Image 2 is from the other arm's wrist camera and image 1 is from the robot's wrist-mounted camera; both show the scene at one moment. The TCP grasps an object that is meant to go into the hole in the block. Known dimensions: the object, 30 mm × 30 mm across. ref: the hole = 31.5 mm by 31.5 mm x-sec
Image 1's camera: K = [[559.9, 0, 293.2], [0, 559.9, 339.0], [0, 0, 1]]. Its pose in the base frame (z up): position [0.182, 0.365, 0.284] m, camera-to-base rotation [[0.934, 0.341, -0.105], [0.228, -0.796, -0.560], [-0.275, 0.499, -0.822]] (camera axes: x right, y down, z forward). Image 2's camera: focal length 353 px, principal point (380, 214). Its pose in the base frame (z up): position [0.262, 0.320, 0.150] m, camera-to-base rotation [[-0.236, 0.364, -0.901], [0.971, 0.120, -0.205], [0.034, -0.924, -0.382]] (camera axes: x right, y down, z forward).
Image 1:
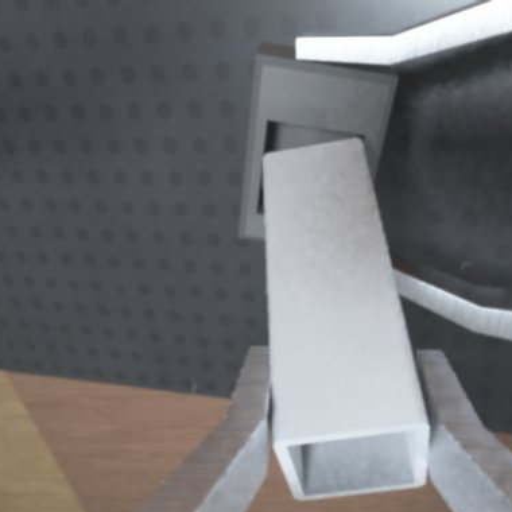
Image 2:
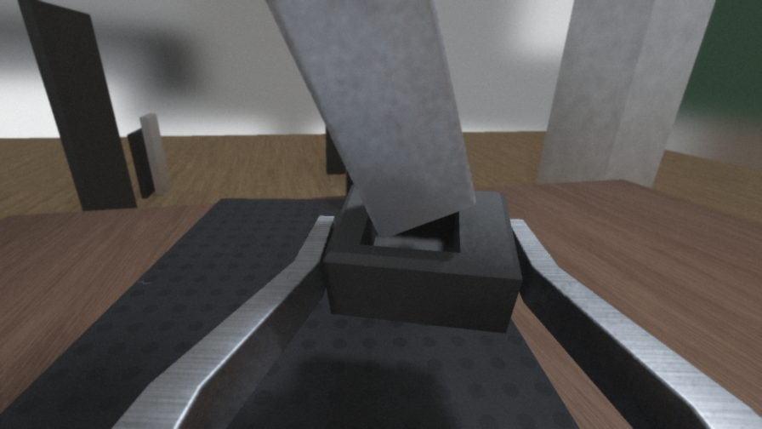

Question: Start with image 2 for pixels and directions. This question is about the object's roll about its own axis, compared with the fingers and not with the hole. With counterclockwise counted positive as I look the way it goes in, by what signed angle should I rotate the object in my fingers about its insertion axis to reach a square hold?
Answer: -9°
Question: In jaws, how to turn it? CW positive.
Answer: +9°
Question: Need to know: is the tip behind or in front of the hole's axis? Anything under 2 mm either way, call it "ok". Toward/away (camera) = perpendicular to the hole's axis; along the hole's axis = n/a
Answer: In front
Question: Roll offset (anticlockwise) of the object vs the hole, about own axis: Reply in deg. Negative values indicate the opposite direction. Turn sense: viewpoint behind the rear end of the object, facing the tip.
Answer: +18
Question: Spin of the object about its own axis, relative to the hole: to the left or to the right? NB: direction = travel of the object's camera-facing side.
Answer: Right
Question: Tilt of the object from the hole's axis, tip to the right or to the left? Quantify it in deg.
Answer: Right, 16°
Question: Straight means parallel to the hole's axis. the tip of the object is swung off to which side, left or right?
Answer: right
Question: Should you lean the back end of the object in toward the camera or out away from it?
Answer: away
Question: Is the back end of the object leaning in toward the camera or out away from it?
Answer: toward
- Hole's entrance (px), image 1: (308, 176)
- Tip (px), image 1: (317, 187)
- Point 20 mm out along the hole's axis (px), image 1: (309, 198)
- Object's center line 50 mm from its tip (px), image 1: (333, 306)
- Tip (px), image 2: (416, 192)
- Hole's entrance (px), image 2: (413, 217)
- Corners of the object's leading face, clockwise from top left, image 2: (366, 183), (446, 153), (478, 204), (379, 240)
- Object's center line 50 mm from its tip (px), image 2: (360, 30)
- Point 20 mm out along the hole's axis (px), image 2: (414, 167)
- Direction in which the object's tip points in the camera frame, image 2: [0.32, 0.71, 0.63]
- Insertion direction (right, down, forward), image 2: [0.03, 0.79, 0.61]
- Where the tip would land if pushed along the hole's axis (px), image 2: (415, 222)
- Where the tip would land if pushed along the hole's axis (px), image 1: (316, 174)
